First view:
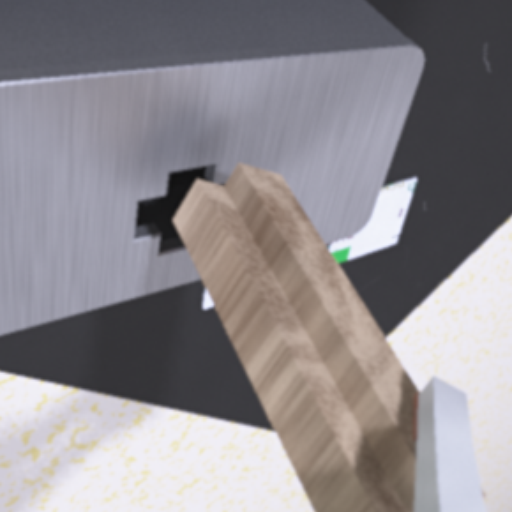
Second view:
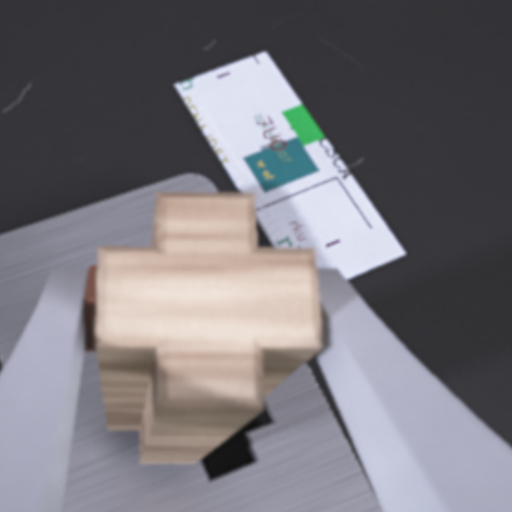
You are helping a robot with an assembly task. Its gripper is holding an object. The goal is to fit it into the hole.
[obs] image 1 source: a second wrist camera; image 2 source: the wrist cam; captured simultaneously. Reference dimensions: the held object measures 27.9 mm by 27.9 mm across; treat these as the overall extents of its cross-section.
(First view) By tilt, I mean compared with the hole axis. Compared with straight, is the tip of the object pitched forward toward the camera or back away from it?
The tip is pitched back away from the camera.

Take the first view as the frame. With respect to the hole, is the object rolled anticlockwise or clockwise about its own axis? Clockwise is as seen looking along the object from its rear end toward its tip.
Clockwise

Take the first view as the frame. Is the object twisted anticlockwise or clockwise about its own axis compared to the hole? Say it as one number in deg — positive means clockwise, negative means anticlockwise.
21

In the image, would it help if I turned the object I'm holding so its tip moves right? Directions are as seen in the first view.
No

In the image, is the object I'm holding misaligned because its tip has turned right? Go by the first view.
Yes

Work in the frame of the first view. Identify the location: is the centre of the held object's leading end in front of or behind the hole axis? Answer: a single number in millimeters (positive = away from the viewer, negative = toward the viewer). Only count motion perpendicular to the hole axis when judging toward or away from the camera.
-7.3

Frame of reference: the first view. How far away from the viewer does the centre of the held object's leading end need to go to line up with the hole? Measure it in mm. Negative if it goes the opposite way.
7.3
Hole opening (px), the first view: (188, 210)
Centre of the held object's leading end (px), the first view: (232, 208)
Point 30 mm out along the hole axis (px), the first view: (244, 284)
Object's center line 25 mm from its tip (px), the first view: (268, 272)
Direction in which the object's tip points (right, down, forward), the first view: [-0.50, -0.66, 0.56]
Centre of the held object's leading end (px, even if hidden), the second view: (166, 403)
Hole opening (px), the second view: (211, 417)
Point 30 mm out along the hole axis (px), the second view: (221, 377)
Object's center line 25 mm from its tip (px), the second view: (172, 387)
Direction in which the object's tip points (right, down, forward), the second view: [-0.02, 0.33, 0.94]
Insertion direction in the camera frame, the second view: [0.00, 0.50, 0.87]
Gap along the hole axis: 13.8 mm
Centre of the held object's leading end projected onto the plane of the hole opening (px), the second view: (165, 420)
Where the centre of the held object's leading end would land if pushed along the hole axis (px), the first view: (205, 175)
